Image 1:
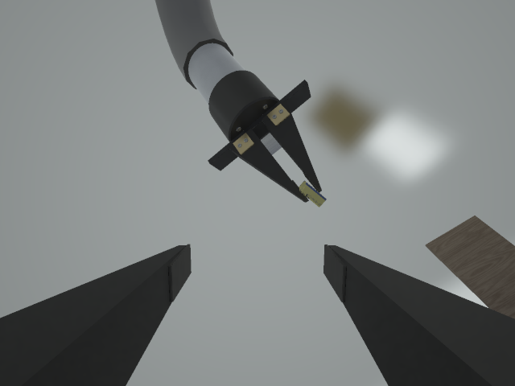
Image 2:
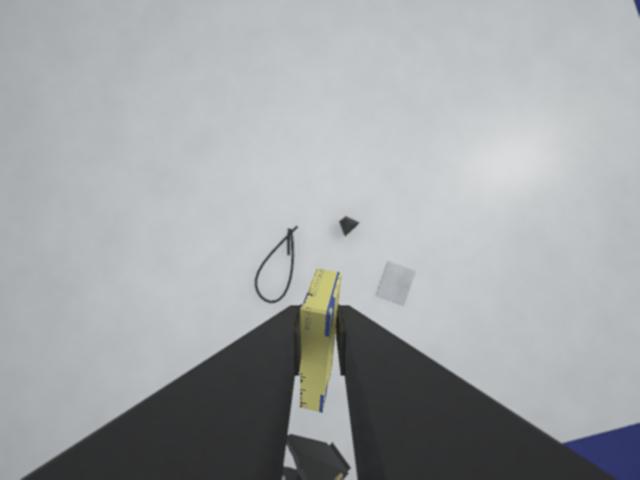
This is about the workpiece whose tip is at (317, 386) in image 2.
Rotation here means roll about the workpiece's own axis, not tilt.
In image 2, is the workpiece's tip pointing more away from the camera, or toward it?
away
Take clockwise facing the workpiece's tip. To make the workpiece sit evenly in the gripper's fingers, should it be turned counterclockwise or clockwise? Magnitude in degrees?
clockwise, 13 deg
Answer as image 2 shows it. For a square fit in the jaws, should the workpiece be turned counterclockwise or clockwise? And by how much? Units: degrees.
counterclockwise, 13 deg
